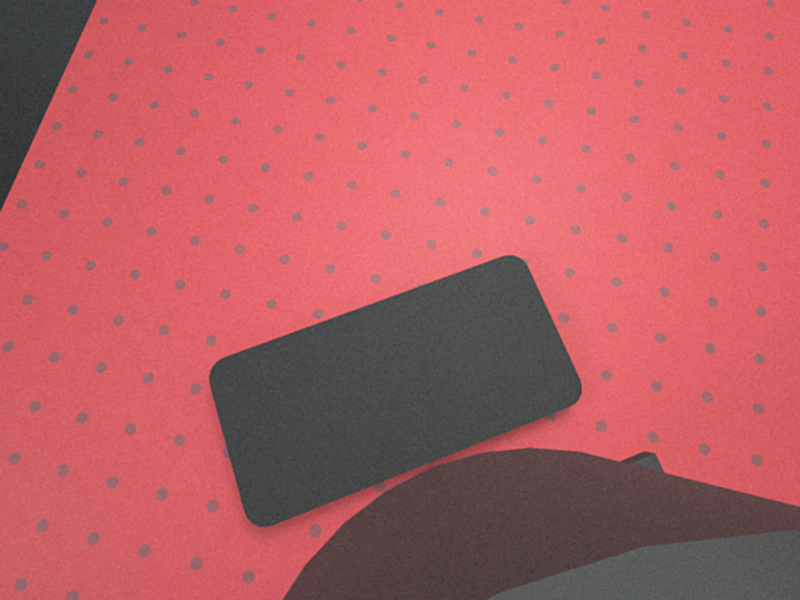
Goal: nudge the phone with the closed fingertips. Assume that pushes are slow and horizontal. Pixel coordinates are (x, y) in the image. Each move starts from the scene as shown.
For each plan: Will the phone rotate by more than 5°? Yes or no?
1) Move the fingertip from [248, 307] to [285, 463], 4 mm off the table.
Yes
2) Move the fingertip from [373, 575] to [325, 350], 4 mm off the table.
Yes
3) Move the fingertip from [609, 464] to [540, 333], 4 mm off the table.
Yes
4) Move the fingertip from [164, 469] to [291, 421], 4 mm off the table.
No
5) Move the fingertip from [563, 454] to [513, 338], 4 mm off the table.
Yes
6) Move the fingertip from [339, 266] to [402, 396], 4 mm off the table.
No
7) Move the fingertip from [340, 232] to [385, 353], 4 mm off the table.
No
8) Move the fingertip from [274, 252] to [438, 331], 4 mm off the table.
Yes
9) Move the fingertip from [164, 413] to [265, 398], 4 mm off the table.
No
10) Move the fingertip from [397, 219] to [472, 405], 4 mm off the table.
Yes
